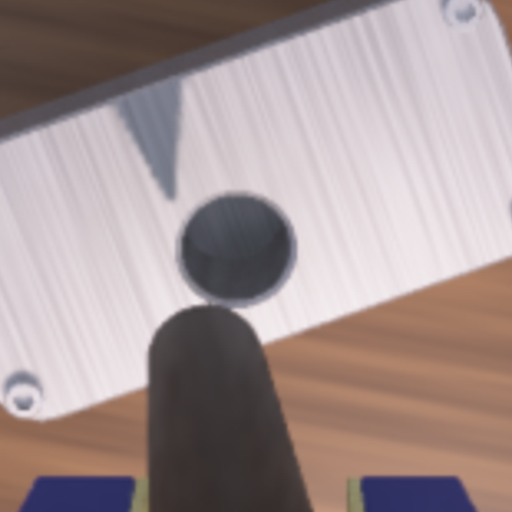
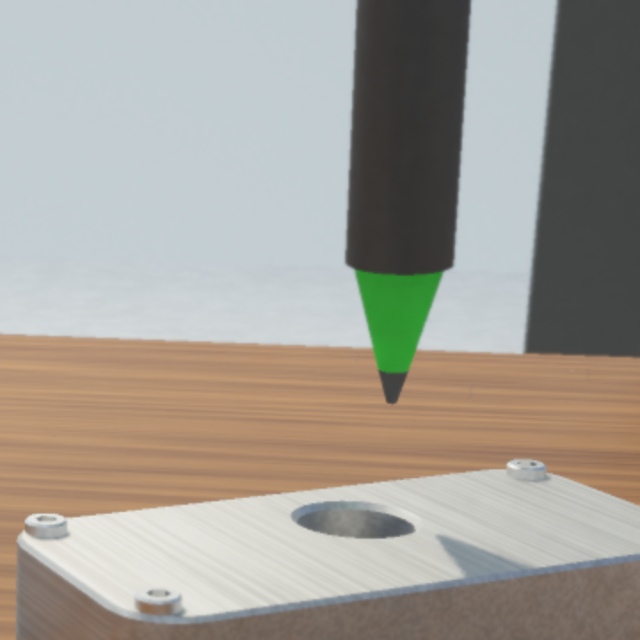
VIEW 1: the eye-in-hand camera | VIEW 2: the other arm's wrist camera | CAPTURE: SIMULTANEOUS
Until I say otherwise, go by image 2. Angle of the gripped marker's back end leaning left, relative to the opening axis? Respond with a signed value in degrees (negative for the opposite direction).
1

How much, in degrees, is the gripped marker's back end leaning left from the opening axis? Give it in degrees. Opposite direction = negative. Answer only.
1

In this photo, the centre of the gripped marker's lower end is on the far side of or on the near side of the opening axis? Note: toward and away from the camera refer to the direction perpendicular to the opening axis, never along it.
far side

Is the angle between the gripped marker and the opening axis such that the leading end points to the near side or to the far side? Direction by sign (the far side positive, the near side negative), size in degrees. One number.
4

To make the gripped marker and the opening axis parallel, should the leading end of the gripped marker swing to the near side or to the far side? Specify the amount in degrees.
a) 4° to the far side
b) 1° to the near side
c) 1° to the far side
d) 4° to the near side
d
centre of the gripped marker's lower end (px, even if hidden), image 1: (199, 322)
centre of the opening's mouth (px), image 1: (236, 249)
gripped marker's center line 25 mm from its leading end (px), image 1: (206, 369)
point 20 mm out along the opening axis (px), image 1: (240, 284)
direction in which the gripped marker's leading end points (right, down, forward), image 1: [-0.07, -0.11, 0.99]
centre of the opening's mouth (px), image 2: (356, 519)
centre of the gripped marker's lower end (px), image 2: (391, 402)
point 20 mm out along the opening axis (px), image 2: (365, 388)
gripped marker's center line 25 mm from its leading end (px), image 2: (400, 237)
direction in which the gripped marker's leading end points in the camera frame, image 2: [0.02, 0.94, 0.35]
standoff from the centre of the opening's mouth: 16.3 mm
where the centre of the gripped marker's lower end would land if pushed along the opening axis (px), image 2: (383, 505)
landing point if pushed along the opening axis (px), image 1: (199, 291)
